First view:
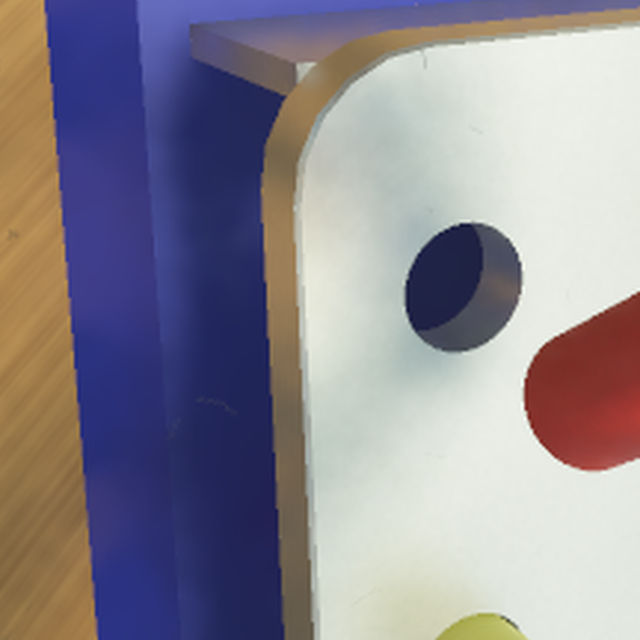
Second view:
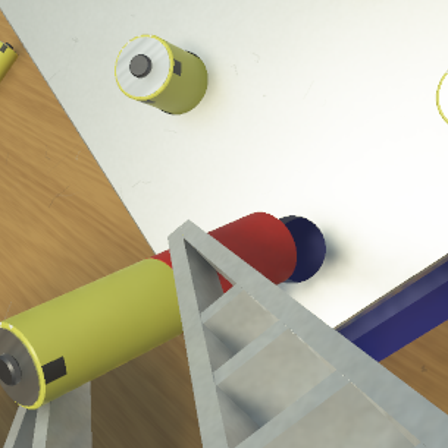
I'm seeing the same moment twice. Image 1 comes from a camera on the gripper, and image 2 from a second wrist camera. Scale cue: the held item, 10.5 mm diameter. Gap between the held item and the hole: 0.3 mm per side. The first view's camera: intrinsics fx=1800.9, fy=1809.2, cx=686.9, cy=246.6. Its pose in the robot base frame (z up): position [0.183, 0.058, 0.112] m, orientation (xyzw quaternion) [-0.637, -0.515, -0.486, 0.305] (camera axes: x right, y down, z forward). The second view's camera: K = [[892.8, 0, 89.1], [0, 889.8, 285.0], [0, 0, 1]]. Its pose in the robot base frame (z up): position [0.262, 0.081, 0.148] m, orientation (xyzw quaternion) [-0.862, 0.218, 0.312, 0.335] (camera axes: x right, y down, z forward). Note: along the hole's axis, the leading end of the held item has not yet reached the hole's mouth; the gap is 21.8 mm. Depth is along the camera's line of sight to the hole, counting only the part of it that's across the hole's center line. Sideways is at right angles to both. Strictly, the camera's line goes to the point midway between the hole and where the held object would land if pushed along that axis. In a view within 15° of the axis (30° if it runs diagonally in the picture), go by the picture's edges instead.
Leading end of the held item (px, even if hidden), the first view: (587, 400)
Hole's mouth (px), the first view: (464, 287)
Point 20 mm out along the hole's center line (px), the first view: (595, 355)
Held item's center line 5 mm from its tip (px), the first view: (617, 387)
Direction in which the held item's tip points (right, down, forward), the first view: [-0.47, 0.26, 0.84]
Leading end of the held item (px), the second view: (267, 247)
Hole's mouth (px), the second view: (291, 249)
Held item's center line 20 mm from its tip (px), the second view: (166, 295)
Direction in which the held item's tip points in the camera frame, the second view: [0.76, -0.33, 0.57]
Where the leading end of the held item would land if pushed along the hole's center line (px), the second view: (311, 249)
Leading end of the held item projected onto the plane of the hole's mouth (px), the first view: (445, 321)
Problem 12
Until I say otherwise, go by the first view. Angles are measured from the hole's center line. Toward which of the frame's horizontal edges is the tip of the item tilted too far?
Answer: Toward the bottom edge
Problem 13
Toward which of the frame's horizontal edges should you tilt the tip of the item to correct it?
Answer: Toward the top edge
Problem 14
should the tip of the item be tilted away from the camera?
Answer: no
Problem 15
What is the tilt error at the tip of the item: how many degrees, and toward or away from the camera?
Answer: 20° away from the camera
